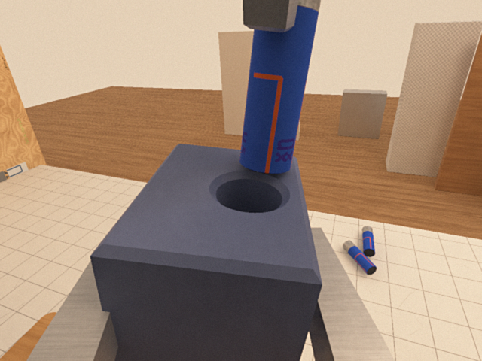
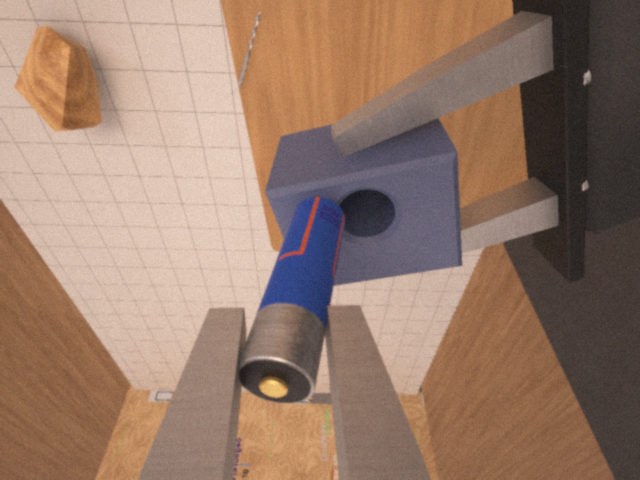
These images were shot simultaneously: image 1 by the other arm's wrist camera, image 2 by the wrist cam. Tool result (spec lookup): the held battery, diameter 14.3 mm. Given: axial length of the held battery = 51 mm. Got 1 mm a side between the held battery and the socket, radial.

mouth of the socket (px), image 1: (249, 189)
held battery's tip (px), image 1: (264, 165)
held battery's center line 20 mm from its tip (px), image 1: (275, 90)
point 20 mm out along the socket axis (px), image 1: (258, 107)
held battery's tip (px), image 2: (319, 218)
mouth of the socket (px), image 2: (366, 217)
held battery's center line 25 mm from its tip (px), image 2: (302, 282)
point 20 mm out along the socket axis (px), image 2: (371, 266)
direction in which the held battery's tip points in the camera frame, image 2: [0.15, -0.61, 0.78]
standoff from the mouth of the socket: 0.9 mm
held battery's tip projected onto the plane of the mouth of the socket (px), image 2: (319, 216)
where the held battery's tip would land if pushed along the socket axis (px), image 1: (264, 168)
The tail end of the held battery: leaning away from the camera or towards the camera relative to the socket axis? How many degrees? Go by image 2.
0°
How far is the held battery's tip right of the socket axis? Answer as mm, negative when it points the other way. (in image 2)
-12.9
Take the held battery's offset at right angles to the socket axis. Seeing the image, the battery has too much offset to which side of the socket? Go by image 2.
The left
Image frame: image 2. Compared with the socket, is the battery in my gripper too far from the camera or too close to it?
It's too close to the camera.
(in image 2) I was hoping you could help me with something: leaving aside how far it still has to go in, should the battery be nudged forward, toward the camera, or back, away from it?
back
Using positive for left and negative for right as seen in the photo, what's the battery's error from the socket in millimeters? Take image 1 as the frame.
-3.1 mm
